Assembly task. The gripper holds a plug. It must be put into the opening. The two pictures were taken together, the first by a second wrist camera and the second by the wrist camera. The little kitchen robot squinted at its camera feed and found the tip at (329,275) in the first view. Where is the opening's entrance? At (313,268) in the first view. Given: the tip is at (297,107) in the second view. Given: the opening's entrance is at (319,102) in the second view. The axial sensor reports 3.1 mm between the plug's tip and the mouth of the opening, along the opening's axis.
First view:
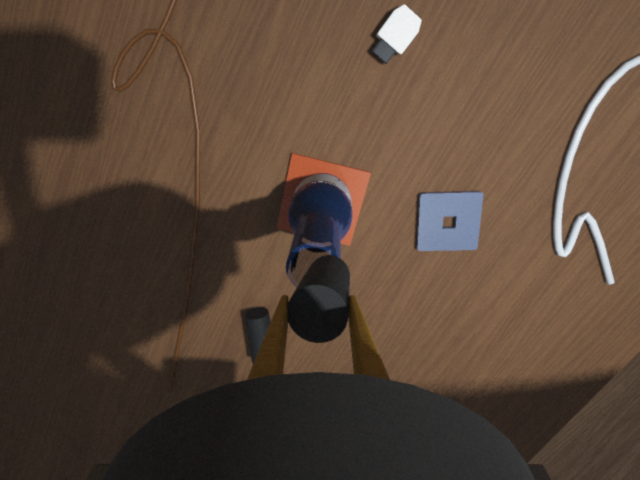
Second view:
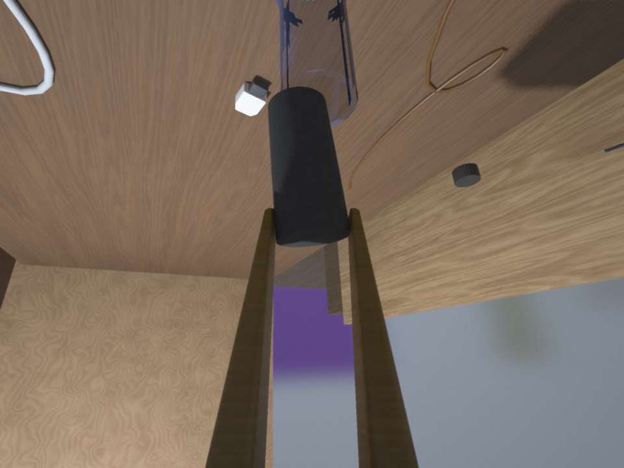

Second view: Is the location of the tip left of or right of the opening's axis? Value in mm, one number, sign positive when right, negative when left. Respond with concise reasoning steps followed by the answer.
Tip at (297,107), opening at (319,102)
Gap along the axis ≈ 3.1 mm
Pushed straight in, it lands at (296,99)
Its miss has a component of 22.1 px left
Scale that way ≈ 3.02 px/mm
Offset = 22.1 / 3.02 = 7.3 mm
Answer: -7.3
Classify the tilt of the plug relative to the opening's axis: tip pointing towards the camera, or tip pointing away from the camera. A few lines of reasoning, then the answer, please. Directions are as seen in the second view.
If it were straight, the plug would be seen about 46° from end-on
It's seen about 54° from end-on
Its back end leans 54 - 46 = 8° away from the camera, so its tip points towards the camera
Answer: Towards
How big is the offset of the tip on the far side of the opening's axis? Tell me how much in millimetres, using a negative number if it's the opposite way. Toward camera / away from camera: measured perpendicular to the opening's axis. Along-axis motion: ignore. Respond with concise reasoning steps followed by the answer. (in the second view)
The second view: tip at (297,107), opening at (319,102)
The first view: tip at (329,275), opening at (313,268)
Let g be the gap along the axis, d the offset away from the second view's camera, and s the offset to the right in the second view
s ≈ -7.3 mm
In the second view it looks 0.7 mm out along the axis: 0.72 g + 0.7 d + 0.03 s = 0.7
In the first view it looks 2.0 mm out along the axis: 0.43 g - 0.89 d + 0.13 s = 2.0
Solving: g = 3.1 mm, d = -1.8 mm
Answer: -1.8
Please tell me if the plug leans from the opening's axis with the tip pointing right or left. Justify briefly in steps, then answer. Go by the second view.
Tip at (297,107)
30 mm back along its center line: (308,193)
If it were straight, that would be at (299,188)
The difference has a component of 7.6 px right
At about 3.38 px/mm, that's 7.6 / 3.38 = 2.2 mm
Its back end leans asin(2.2 / 30) = 4° that way, so its tip points left
Answer: Left
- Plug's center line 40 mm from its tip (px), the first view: (318,309)
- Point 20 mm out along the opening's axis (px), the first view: (310,289)
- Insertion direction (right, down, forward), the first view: [0.04, -0.36, 0.93]
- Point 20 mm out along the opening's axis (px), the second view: (322,152)
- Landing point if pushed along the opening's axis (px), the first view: (329,272)
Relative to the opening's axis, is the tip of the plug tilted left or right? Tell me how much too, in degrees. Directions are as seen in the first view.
Right, 5°
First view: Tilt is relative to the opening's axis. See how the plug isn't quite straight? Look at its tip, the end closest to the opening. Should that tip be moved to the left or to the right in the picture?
Left
